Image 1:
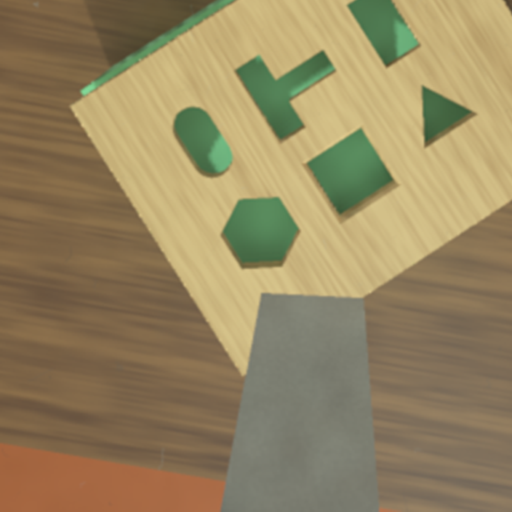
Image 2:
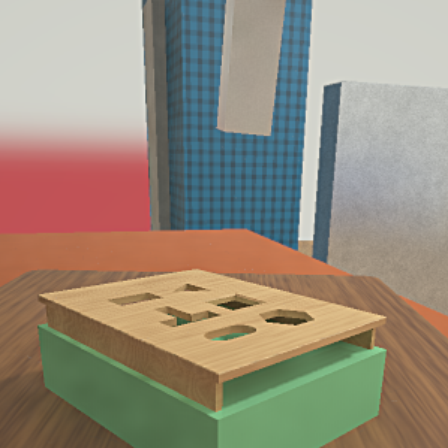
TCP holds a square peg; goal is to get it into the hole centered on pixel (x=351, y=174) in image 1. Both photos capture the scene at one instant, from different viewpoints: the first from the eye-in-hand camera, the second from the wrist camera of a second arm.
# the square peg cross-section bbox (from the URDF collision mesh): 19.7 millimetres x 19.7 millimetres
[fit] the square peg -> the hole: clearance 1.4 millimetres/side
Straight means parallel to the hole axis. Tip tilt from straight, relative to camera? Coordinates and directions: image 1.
2° toward the camera.
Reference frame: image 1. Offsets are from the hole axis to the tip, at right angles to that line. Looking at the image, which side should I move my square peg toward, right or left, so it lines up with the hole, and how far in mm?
Right, 17.5 mm
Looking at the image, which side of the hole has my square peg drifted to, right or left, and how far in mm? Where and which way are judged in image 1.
Left, 17.5 mm
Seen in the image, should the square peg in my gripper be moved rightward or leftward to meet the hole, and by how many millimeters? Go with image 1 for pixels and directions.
Rightward, 17.5 mm
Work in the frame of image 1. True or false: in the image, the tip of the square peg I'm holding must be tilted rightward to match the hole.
False
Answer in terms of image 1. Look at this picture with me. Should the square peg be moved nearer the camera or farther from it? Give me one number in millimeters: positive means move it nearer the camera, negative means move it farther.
-4.4 mm
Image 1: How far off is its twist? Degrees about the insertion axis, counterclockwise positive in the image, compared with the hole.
-32
